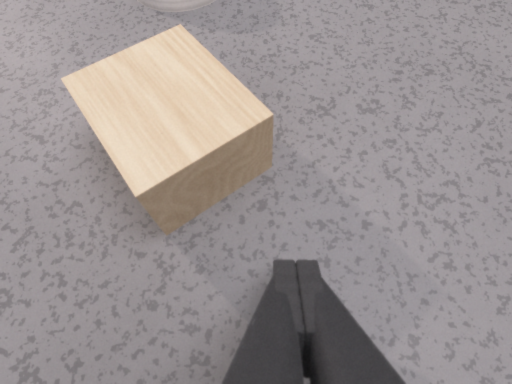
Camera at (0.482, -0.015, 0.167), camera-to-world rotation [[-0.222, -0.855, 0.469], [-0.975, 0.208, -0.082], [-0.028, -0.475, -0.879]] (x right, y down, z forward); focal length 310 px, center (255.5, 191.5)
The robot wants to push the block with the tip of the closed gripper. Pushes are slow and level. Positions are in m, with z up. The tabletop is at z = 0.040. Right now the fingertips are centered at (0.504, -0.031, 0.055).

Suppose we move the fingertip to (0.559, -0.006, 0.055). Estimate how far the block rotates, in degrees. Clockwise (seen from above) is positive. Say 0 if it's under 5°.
0

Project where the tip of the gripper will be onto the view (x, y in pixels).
(204, 168)

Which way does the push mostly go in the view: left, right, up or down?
up

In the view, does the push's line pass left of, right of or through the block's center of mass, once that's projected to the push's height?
Through it

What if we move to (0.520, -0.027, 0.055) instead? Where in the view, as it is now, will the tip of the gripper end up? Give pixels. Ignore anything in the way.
(271, 240)
